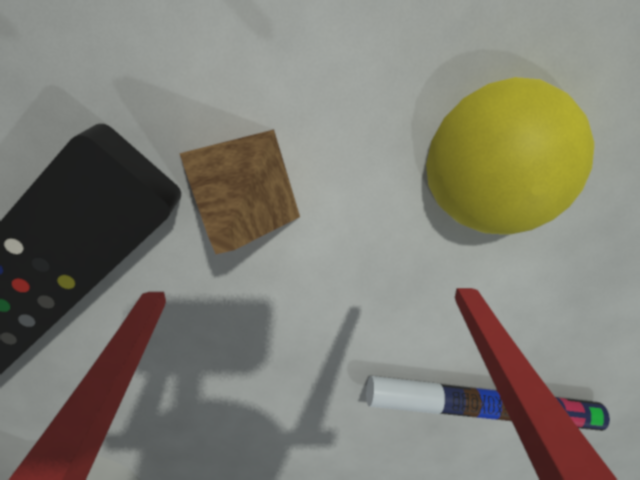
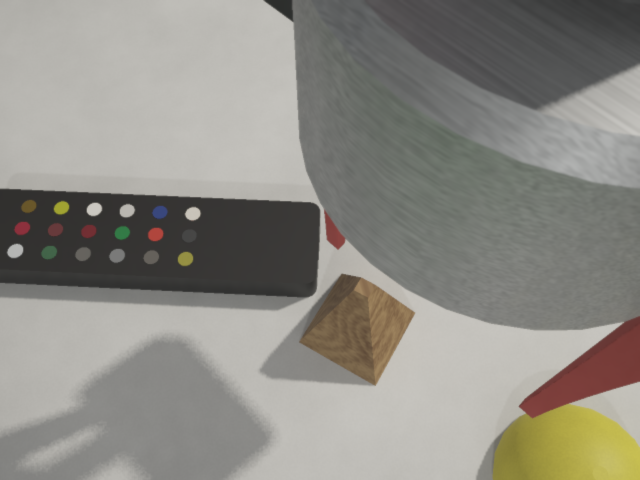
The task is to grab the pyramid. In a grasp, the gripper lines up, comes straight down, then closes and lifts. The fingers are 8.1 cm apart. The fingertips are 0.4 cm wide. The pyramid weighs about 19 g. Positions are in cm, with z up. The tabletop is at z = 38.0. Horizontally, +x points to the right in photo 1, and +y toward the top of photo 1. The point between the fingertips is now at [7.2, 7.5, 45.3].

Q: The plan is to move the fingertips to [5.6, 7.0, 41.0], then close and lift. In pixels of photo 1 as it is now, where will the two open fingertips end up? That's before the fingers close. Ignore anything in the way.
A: [159, 236] and [376, 234]

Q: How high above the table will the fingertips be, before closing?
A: 3.0 cm

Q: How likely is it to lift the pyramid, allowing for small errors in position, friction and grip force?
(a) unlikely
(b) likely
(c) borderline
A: c

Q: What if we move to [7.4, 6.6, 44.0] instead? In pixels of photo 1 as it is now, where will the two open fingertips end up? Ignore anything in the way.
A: [189, 293] and [444, 290]

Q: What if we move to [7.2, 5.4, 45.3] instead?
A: [178, 352] and [444, 348]
